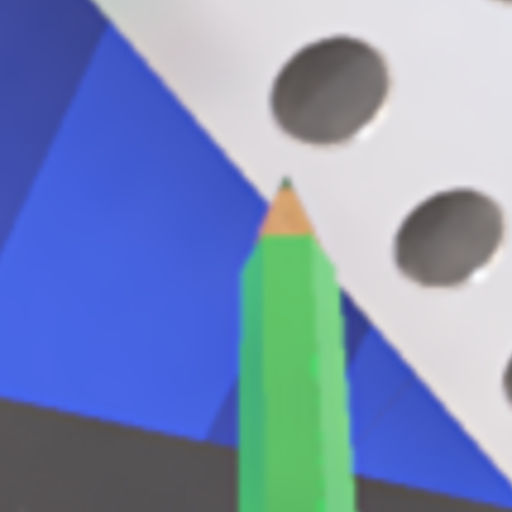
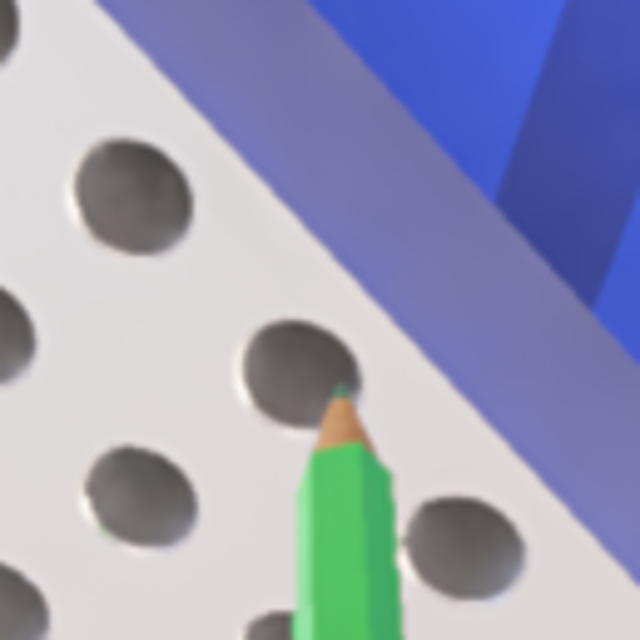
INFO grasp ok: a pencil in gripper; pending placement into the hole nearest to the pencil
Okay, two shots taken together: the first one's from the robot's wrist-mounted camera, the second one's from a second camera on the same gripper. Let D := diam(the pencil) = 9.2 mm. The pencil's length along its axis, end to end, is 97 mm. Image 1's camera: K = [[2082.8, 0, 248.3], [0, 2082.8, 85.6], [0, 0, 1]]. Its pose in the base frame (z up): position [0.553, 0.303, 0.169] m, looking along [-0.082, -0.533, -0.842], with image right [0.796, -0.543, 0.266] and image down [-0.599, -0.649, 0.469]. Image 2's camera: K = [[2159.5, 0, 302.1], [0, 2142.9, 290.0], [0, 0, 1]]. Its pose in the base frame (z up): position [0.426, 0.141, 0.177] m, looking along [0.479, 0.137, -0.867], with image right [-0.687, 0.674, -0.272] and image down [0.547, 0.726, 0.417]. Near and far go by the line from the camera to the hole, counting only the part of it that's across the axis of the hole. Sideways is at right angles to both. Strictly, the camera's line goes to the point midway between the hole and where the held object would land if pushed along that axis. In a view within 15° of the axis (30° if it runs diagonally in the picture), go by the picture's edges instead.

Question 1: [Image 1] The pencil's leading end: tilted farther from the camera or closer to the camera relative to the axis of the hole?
farther

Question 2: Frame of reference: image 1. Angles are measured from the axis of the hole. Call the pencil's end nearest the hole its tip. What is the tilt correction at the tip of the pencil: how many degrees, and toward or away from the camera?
10° toward the camera

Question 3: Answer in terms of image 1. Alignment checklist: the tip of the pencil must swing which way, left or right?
left
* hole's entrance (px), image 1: (332,94)
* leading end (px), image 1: (286,179)
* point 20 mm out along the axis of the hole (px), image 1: (392,189)
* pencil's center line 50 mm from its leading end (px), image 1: (295,472)
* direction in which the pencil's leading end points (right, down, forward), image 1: [0.00, -0.44, 0.90]
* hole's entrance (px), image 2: (299,379)
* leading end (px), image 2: (341,388)
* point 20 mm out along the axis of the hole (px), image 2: (242,471)
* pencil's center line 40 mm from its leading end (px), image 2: (349,618)
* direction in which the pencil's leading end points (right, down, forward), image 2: [0.00, -0.44, 0.90]
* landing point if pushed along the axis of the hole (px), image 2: (365,346)
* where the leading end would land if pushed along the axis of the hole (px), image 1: (260,133)
